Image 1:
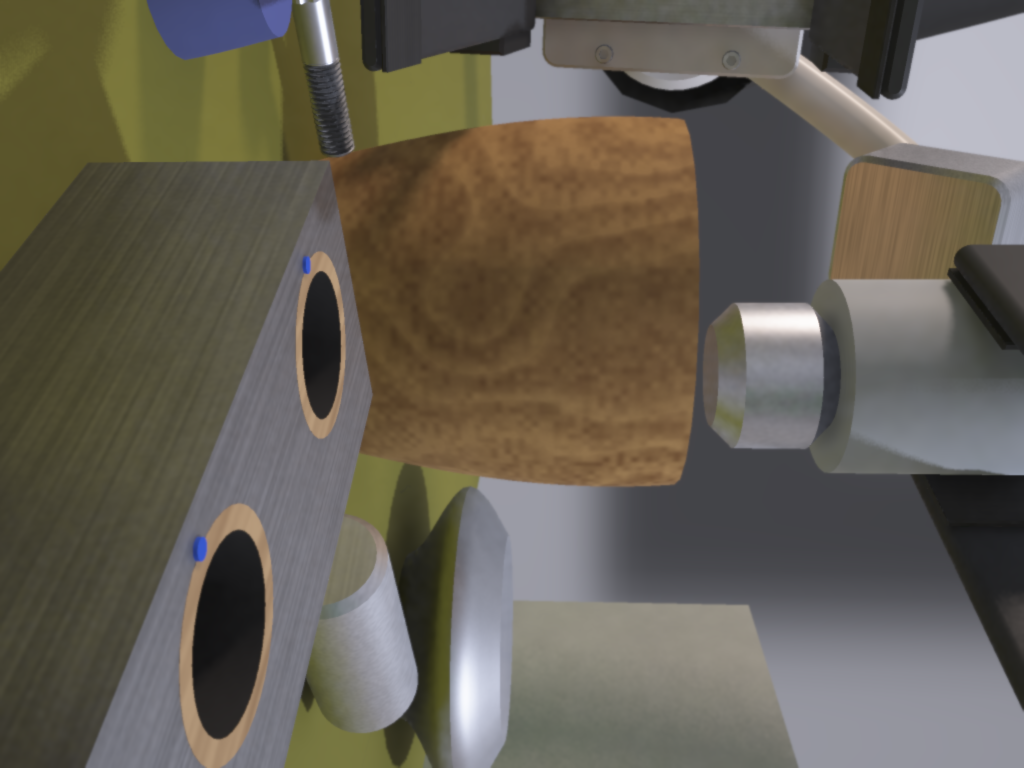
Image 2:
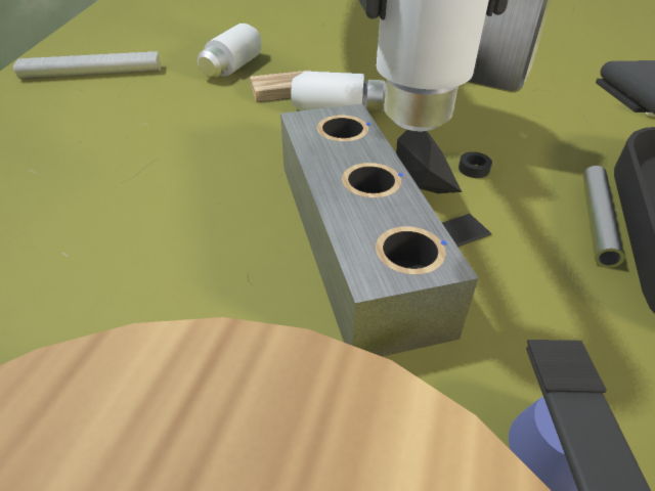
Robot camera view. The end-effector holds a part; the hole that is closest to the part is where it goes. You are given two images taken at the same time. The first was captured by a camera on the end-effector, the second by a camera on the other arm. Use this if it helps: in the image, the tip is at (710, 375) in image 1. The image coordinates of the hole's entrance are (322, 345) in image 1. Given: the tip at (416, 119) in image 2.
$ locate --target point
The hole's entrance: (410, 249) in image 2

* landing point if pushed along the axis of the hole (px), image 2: (398, 250)
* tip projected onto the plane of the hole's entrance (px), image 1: (327, 373)
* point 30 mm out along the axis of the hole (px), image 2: (422, 174)
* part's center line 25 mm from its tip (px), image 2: (430, 21)
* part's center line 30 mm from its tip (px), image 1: (959, 376)
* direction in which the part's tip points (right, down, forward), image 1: [-1.00, -0.01, 0.06]
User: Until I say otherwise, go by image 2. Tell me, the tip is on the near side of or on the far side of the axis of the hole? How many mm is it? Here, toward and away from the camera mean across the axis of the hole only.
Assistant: near side, 1.3 mm
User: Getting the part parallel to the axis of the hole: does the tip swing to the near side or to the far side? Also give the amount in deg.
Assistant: 0°
